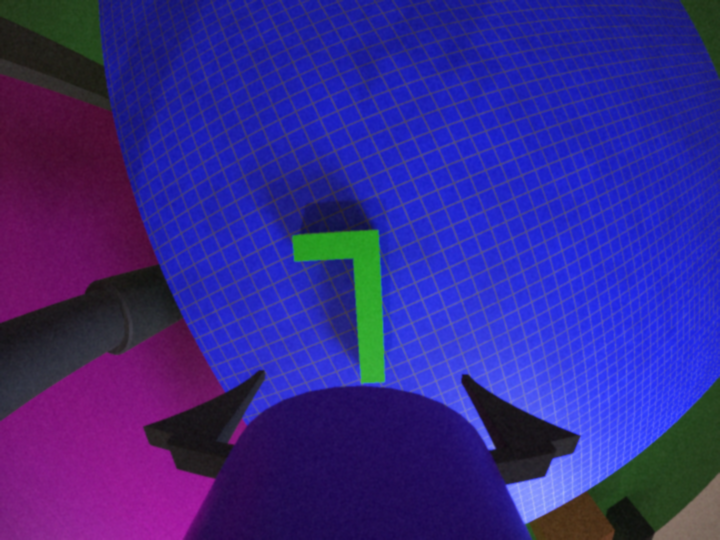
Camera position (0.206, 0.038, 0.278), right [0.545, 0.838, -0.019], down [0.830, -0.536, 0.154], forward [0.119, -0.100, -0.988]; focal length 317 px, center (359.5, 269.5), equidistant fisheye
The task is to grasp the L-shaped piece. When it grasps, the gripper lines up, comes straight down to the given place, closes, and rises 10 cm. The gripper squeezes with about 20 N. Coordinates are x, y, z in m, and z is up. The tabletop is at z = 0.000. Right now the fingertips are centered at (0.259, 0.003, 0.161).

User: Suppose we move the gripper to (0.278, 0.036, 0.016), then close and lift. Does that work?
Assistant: No

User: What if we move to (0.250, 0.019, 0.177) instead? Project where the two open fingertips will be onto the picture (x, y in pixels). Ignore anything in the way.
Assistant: (272, 356) and (498, 357)

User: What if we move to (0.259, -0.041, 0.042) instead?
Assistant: (268, 330) and (370, 334)

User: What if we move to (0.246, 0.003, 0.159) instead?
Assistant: (249, 348) and (446, 353)
